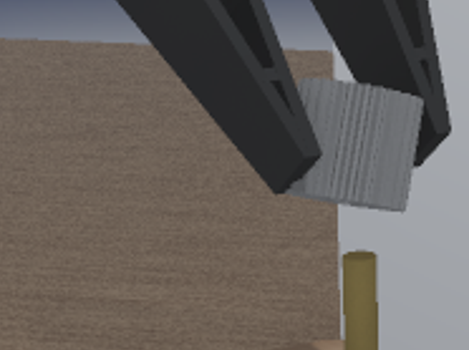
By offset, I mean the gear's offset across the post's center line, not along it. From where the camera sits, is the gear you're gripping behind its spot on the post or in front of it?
In front

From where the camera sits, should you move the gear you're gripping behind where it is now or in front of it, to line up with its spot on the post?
Behind

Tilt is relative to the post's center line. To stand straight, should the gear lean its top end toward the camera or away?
toward

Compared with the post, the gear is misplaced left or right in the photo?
Left

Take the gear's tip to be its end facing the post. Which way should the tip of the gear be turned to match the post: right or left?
Right
